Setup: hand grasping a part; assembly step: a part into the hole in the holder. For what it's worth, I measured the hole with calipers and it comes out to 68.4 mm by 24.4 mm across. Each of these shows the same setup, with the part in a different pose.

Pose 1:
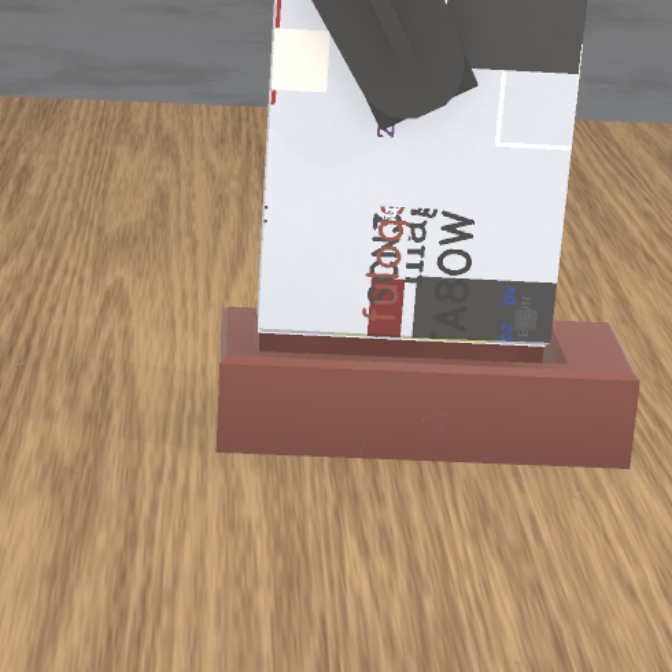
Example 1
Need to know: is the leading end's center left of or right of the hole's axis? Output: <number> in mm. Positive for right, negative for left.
-1.5
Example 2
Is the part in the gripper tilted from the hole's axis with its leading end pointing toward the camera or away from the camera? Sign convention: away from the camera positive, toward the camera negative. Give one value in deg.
0
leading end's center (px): [400, 326]

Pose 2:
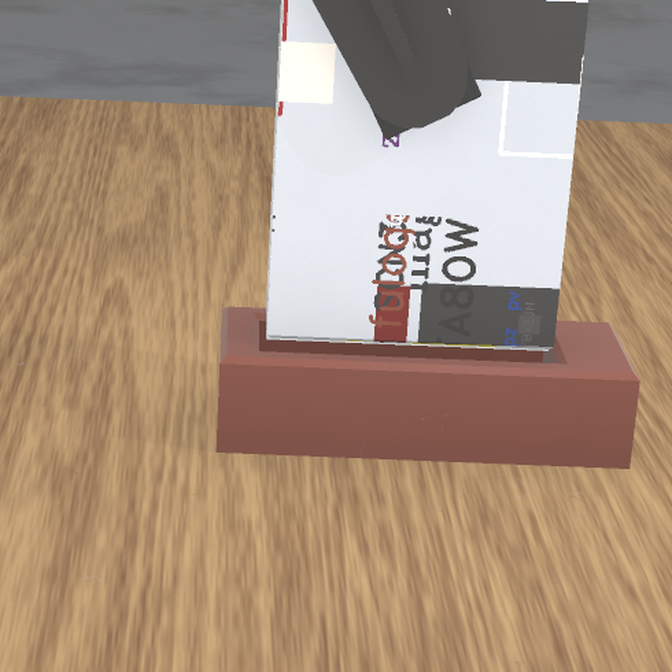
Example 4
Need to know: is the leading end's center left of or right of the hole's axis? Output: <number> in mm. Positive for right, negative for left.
0.0
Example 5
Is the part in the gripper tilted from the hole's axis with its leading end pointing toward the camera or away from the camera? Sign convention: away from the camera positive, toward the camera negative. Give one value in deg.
0
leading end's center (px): [406, 331]
